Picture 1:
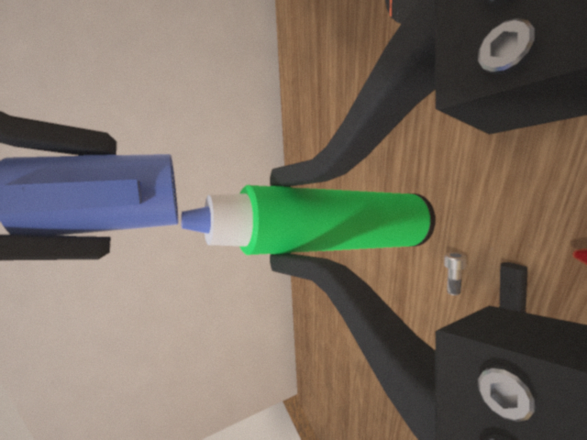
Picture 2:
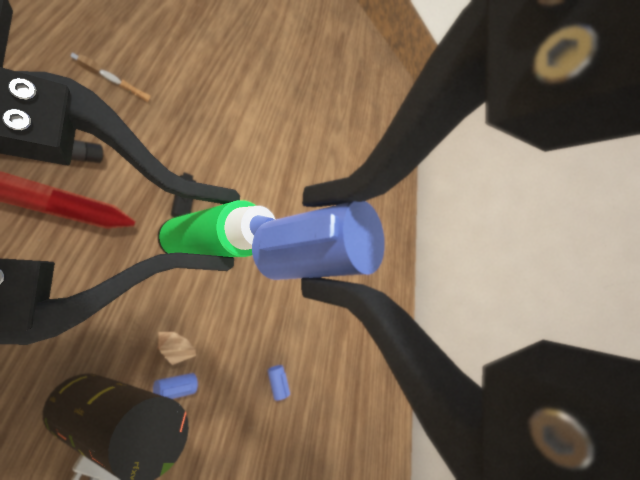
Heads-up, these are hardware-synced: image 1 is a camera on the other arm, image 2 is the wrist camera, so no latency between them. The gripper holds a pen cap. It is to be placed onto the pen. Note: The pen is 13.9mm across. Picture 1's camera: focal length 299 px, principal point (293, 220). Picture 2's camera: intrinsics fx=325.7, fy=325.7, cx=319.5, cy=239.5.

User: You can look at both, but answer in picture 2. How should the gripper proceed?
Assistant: Swing the pen cap's rear end 4 degrees down in the image and 8 degrees toward the camera, pivoting on its leading end. Move the pen cap 7 mm up in the image. Then slide it straight on.
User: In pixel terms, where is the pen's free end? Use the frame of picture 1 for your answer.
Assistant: (182, 220)
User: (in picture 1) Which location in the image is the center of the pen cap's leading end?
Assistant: (175, 189)
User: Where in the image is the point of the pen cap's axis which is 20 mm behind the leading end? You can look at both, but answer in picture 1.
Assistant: (78, 195)
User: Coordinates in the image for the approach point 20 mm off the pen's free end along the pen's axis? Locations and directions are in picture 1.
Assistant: (81, 220)
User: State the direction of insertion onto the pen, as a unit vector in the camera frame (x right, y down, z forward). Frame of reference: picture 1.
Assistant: [0.89, 0.00, 0.45]
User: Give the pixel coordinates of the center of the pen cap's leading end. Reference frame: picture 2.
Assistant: (275, 250)
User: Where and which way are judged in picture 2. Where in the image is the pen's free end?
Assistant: (270, 224)
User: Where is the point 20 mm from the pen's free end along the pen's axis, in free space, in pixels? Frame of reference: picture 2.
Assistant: (316, 218)
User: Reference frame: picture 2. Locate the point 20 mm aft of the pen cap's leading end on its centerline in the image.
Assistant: (329, 242)
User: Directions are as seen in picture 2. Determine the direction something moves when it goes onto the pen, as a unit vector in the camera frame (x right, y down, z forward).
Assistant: [-0.67, 0.04, 0.75]
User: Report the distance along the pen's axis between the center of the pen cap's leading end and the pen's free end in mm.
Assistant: 1 mm
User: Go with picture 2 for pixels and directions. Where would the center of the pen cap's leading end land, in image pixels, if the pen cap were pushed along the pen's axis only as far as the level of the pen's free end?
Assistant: (272, 250)
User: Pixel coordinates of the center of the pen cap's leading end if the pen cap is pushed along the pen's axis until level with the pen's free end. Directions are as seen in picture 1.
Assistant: (181, 190)
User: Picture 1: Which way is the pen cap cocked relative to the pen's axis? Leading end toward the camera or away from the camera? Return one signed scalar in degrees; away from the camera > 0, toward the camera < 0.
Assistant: -7
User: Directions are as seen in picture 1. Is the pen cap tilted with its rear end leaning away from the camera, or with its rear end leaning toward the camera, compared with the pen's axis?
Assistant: Away
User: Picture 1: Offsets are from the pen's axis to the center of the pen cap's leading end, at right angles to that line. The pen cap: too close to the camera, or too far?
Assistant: Too far
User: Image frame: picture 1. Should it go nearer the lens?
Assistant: Yes
